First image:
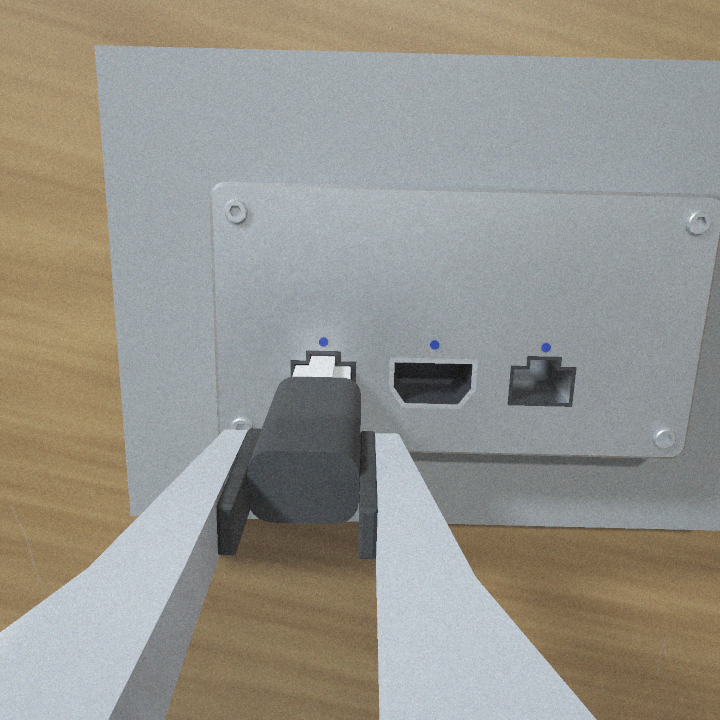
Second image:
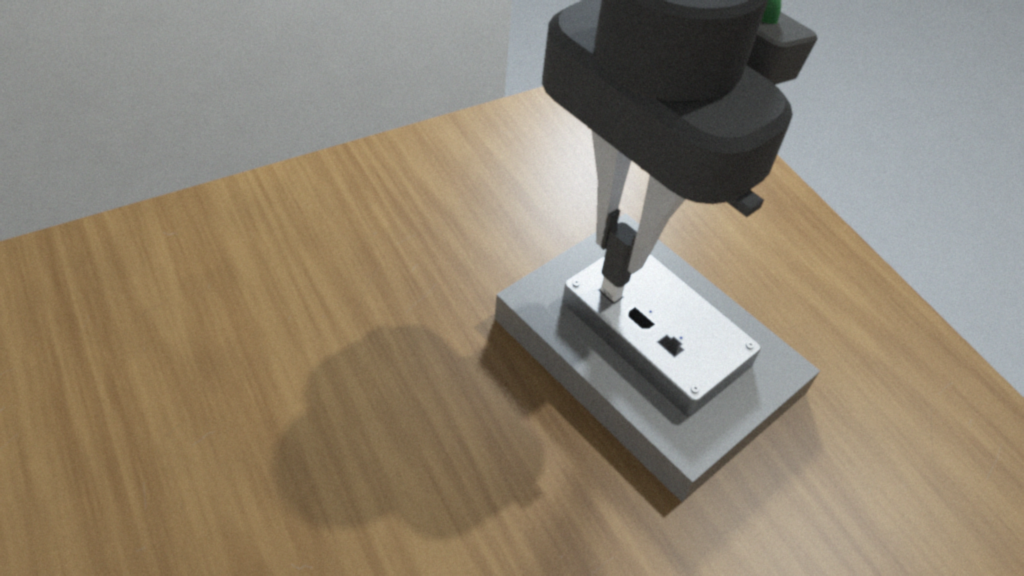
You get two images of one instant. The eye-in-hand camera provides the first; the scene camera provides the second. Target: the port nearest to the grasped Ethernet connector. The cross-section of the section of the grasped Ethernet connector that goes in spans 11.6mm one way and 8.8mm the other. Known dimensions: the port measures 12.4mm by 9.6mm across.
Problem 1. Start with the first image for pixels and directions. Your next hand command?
It's lined up and straight, so slide it straight in.
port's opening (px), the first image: [323, 380]
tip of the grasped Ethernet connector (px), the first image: [323, 380]
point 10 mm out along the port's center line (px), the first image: [320, 396]
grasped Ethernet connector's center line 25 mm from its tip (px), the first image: [315, 423]
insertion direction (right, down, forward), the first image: [0.01, -0.28, 0.96]
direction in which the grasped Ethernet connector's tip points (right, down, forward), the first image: [0.01, -0.28, 0.96]
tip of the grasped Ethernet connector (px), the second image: [611, 293]
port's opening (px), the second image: [610, 293]
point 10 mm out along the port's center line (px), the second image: [613, 282]
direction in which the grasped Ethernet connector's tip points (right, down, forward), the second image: [-0.07, 0.63, 0.77]
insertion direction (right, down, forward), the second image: [-0.07, 0.63, 0.77]
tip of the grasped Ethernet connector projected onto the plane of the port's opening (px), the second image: [611, 293]
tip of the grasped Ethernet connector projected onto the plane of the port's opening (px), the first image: [323, 380]
